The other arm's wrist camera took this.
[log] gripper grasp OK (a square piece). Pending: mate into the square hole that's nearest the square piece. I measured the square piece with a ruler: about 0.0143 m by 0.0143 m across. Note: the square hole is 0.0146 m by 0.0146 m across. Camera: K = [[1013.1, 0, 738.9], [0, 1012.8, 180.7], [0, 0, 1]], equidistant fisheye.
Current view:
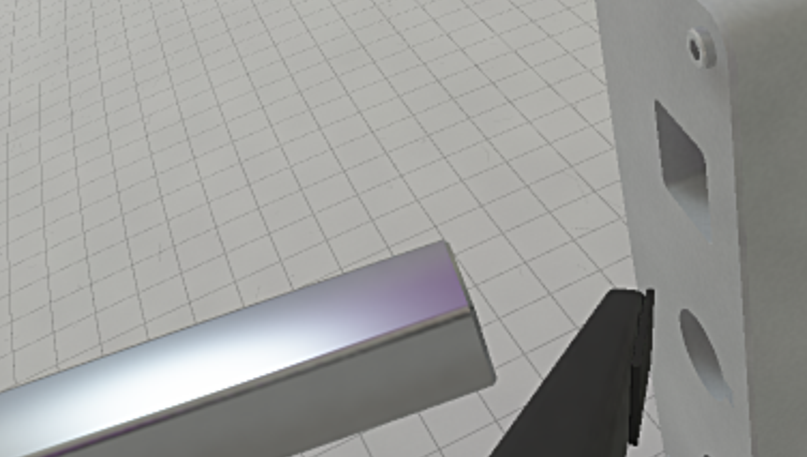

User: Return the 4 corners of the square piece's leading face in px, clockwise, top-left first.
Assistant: [448, 240], [475, 308], [498, 381], [470, 312]

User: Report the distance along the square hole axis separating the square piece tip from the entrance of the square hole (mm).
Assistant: 30.1 mm

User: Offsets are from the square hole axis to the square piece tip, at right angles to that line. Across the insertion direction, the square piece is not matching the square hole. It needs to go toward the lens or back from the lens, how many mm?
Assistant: Toward the lens, 5.8 mm.

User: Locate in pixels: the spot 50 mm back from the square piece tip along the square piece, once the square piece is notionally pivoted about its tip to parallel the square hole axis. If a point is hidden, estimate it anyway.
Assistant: [108, 445]

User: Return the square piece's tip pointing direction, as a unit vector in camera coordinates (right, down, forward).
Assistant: [0.90, -0.31, 0.32]

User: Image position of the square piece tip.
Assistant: [472, 310]

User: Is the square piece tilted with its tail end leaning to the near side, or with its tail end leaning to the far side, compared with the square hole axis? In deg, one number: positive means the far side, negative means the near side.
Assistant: 1

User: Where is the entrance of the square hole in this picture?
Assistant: [682, 170]

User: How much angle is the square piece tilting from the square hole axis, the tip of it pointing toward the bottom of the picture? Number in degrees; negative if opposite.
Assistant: 1

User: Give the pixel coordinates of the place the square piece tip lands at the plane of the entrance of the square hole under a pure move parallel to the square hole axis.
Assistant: [689, 228]

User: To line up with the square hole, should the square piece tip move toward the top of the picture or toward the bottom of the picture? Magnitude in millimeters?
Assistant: Up, 7.3 mm

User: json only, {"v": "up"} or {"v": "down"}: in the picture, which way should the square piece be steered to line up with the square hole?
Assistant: {"v": "up"}

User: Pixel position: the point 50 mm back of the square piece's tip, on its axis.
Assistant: [108, 435]
